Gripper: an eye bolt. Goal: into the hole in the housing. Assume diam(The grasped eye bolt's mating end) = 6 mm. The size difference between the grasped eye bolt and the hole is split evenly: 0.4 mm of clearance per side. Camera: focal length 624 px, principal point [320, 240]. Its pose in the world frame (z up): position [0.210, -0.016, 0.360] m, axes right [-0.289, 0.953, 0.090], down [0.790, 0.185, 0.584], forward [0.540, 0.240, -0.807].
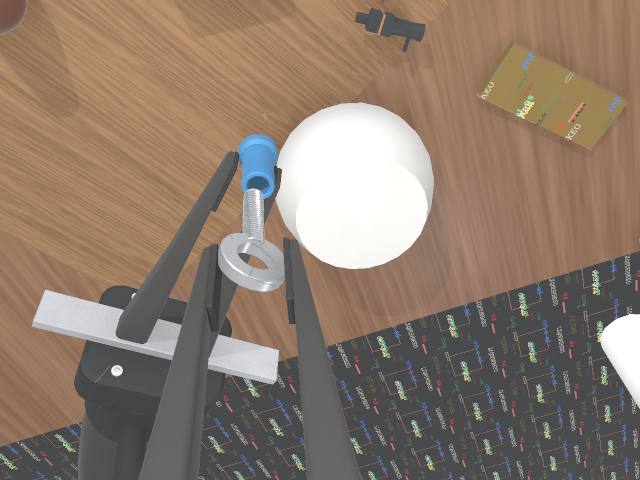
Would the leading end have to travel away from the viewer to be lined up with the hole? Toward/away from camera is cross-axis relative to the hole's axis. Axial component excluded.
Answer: yes
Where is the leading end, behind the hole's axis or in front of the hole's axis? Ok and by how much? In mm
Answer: 2.4 mm in front
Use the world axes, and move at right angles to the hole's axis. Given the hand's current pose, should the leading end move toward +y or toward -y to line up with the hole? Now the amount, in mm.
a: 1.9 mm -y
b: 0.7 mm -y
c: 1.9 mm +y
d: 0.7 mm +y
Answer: c
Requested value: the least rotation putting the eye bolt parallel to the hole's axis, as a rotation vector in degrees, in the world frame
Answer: [0, 0, 0]
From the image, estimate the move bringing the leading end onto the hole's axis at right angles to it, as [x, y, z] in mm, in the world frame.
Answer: [2.0, 1.9, 0.0]
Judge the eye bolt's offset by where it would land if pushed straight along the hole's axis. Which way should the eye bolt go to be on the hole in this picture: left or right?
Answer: right
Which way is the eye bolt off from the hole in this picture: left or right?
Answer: left
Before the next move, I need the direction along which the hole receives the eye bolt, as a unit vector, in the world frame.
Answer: [0.00, 0.01, -1.00]
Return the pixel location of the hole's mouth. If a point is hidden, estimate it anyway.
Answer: [258, 186]
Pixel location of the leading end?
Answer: [253, 196]
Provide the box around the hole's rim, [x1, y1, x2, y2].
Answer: [246, 177, 269, 196]
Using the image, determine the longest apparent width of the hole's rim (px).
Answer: 22
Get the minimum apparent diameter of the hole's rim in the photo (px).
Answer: 19
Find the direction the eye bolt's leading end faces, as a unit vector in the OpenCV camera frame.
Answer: [-0.08, -0.58, 0.81]
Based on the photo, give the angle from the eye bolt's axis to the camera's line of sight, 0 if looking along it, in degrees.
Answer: 32
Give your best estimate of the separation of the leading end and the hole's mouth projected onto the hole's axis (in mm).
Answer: 9.7
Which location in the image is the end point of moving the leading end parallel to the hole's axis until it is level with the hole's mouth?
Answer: [253, 179]
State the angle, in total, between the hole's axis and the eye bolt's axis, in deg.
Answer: 0
